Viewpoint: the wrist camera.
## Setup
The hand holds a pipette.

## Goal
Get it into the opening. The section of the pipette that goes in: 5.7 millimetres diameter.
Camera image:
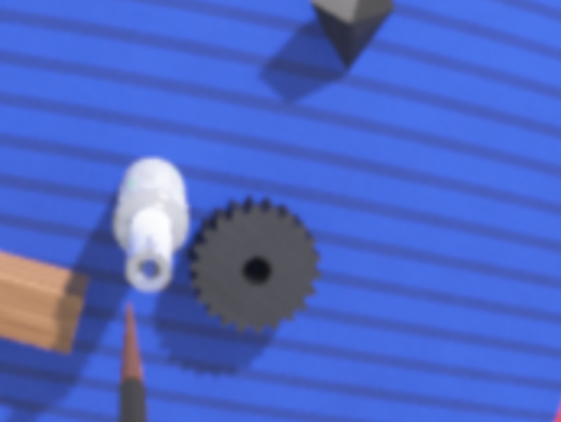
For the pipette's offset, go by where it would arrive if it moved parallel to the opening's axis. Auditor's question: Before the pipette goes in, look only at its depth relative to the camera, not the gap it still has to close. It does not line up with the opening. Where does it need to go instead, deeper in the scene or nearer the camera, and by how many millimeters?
Nearer the camera, 3.7 mm
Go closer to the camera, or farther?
Closer.
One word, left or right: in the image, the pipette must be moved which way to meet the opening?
right
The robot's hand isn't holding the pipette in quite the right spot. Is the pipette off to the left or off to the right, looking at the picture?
It's off to the left.
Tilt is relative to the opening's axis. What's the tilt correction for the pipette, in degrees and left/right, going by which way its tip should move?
2.6° right
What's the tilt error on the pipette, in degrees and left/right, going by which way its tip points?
2.6° left
